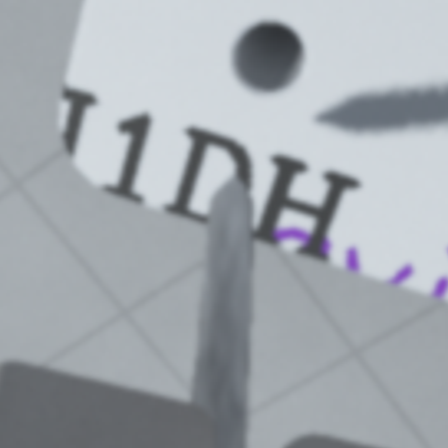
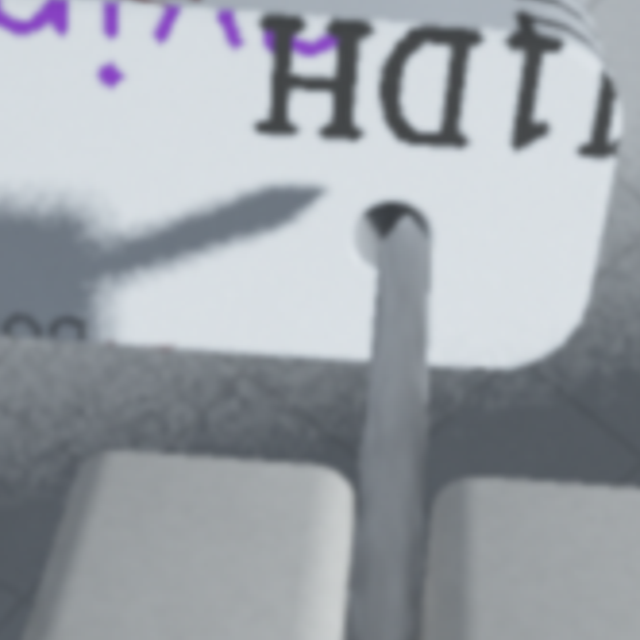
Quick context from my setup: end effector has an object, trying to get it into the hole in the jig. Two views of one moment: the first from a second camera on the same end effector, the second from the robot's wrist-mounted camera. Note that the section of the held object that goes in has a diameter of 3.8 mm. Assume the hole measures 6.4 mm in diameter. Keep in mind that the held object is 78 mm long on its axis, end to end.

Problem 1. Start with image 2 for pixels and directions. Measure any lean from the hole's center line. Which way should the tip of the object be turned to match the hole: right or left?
Left
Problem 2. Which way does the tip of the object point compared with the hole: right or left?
Right
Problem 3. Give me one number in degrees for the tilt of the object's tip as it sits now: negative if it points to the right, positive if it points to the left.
-4°
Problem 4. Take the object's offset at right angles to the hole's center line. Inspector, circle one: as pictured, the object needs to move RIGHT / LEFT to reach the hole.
Left
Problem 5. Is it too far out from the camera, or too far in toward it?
Too far in toward the camera, 6.8 mm.
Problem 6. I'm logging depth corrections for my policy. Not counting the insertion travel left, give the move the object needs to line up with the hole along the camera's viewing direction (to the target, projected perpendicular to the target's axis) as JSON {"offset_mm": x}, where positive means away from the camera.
{"offset_mm": 6.8}
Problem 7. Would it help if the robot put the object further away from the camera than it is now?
Yes
